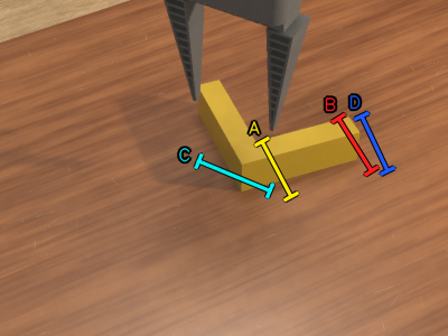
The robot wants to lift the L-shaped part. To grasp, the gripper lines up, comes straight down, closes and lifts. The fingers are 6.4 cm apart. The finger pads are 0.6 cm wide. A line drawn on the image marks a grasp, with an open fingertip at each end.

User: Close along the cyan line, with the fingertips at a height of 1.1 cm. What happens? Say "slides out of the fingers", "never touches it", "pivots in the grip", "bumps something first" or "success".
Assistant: slides out of the fingers
